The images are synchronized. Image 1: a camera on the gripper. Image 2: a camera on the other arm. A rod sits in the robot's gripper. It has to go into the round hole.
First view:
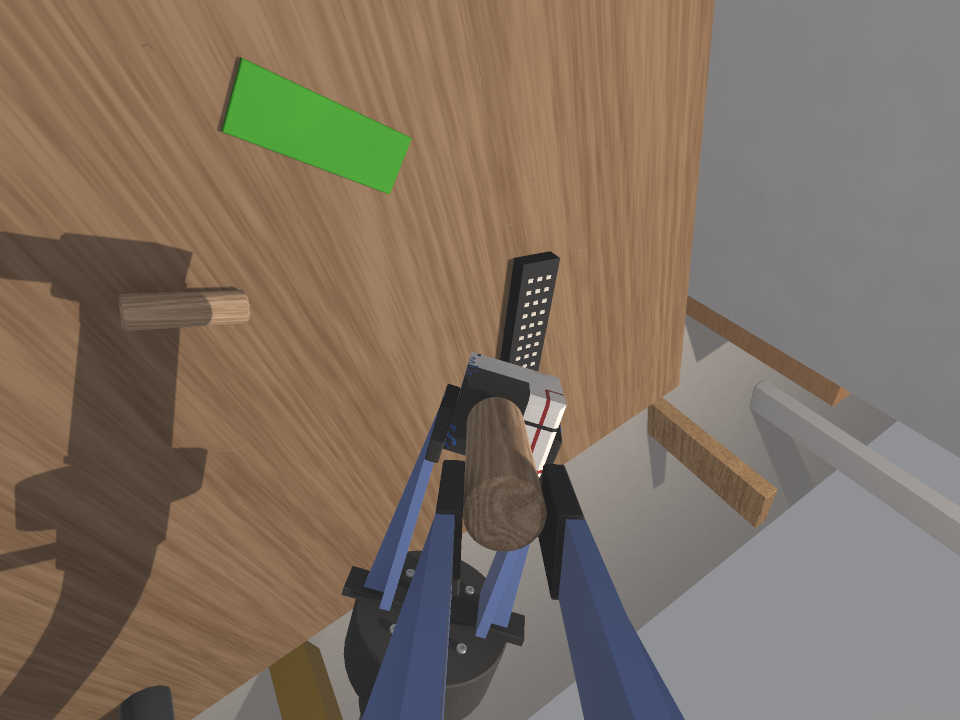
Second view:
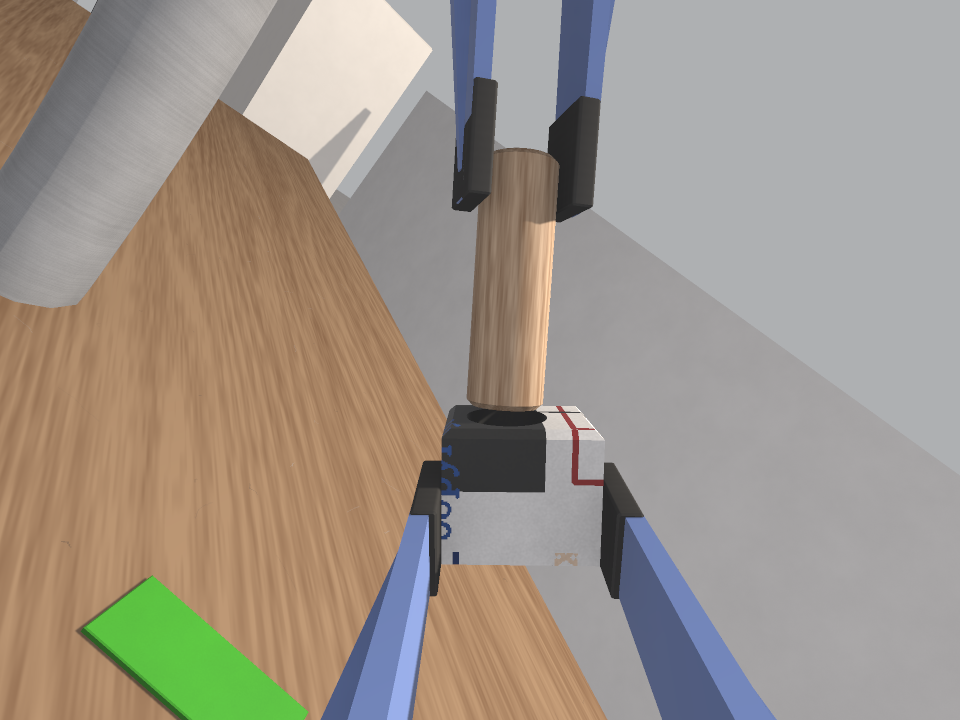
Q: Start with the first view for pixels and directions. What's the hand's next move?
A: Swing the rod's rear end 3.7° left and 3.0° to the far side, pivoting on its tip. Shift the rod 3.2 mm to the far side. Then guide it straight in.
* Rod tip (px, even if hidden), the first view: [495, 422]
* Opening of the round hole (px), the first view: [494, 428]
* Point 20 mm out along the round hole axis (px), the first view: [492, 451]
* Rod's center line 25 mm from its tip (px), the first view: [497, 449]
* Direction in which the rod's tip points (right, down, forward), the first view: [-0.01, -0.24, 0.97]
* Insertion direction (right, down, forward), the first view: [0.06, -0.28, 0.96]
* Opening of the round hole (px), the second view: [506, 416]
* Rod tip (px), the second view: [504, 405]
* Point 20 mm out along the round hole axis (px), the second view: [507, 344]
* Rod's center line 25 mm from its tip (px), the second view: [510, 317]
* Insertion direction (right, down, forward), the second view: [-0.01, 0.99, 0.12]
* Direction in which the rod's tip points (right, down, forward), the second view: [-0.06, 1.00, 0.06]
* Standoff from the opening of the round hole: 2.3 mm
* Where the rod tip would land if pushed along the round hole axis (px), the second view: [504, 413]
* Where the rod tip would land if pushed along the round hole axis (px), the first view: [495, 420]
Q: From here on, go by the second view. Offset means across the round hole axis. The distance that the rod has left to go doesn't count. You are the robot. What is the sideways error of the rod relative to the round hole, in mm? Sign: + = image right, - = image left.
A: -0.7 mm
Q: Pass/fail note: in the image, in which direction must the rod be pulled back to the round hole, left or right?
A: Right
